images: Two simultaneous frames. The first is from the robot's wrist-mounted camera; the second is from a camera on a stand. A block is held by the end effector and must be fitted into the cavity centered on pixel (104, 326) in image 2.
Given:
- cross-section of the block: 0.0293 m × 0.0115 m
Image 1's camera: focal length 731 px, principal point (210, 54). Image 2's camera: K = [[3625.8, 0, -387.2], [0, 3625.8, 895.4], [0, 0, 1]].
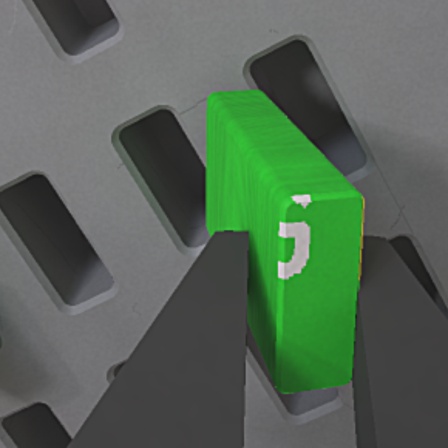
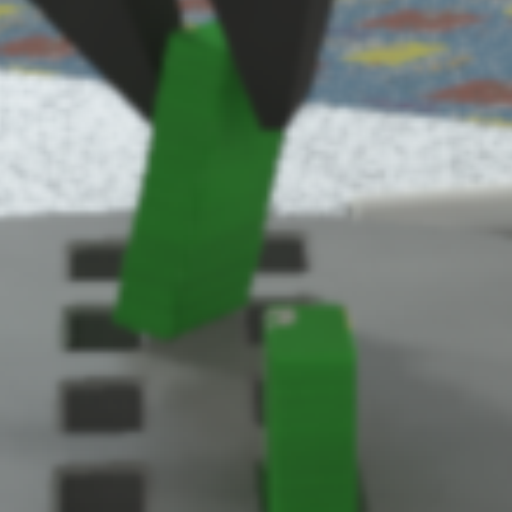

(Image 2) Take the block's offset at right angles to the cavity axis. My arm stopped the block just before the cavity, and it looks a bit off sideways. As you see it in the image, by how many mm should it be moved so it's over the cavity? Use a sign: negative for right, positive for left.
+12.6 mm

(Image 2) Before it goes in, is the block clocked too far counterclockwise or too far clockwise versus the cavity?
clockwise

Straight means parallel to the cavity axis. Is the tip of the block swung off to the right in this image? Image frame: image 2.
No.

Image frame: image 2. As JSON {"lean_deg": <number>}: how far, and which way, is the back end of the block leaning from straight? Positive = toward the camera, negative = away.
{"lean_deg": 5}

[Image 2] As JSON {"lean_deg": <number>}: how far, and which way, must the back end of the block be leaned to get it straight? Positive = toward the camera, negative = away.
{"lean_deg": -5}

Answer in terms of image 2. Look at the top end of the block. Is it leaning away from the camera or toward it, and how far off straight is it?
Toward the camera, 5 degrees
